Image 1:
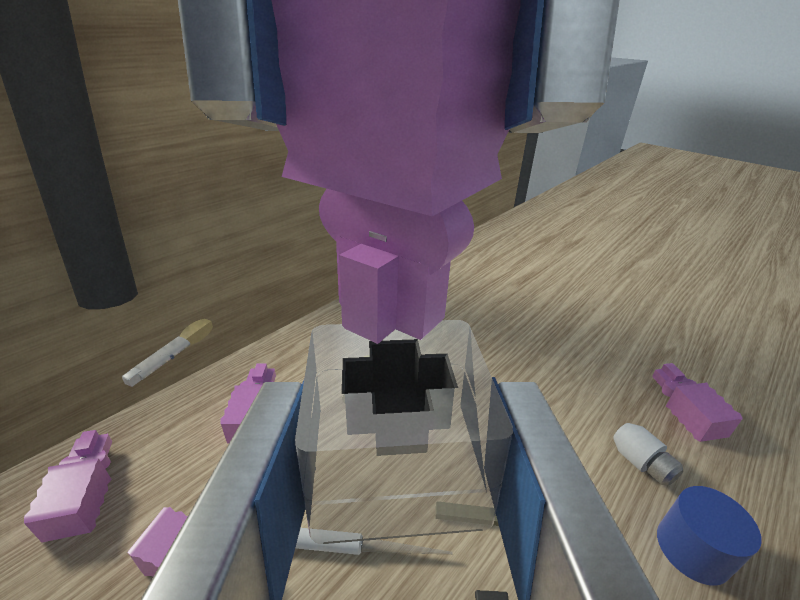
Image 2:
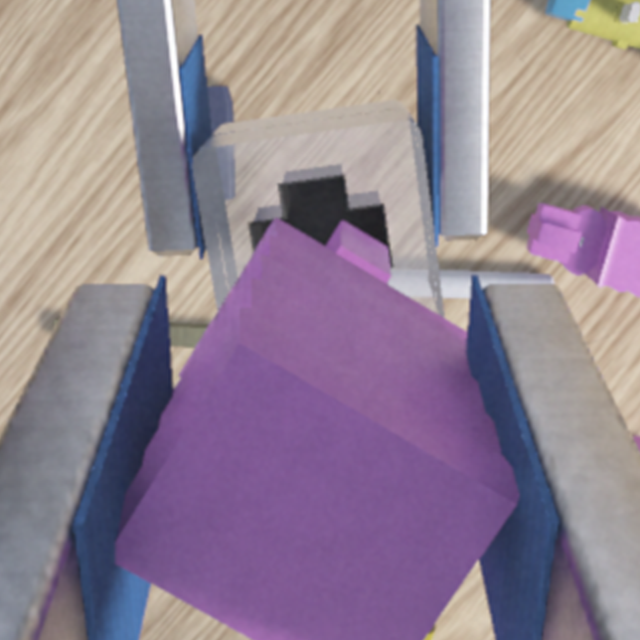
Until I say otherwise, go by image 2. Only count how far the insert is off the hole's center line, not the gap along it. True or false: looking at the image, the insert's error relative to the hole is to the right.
True
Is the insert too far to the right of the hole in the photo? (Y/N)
Y
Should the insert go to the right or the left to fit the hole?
It should go to the left.
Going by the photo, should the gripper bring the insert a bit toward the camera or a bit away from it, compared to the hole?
A bit toward the camera, 2 mm.
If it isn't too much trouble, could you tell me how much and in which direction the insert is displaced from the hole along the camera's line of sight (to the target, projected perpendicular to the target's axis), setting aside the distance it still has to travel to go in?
2 mm away from the camera
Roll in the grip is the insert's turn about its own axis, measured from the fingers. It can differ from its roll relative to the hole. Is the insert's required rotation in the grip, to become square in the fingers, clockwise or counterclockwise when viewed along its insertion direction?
Counterclockwise
